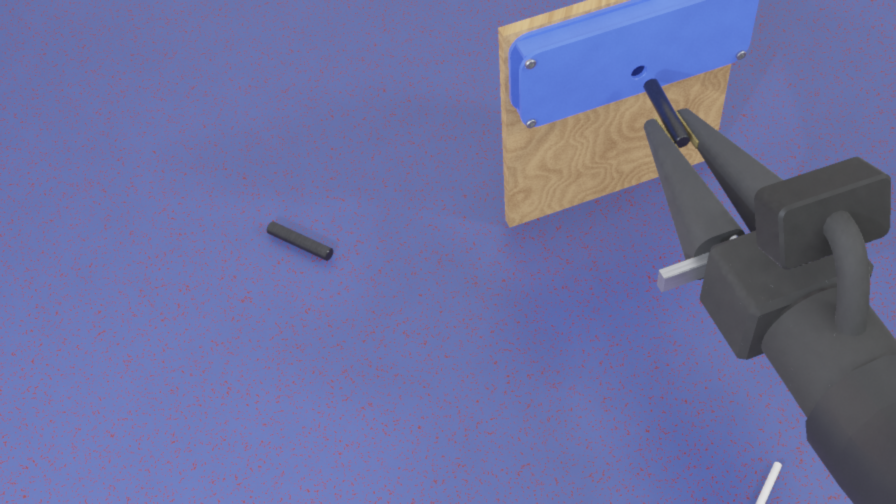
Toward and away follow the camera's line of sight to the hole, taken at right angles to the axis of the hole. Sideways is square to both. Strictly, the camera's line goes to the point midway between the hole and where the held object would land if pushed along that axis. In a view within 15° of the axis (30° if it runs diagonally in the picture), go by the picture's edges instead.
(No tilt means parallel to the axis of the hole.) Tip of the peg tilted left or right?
Right
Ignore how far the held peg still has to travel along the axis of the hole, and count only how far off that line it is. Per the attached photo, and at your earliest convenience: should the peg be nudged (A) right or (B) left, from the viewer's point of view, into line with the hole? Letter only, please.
B
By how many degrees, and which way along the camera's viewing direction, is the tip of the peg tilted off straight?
5° away from the camera
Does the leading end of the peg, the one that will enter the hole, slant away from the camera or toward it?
away
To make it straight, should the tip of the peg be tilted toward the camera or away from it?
The tip should be tilted 5° toward the camera.
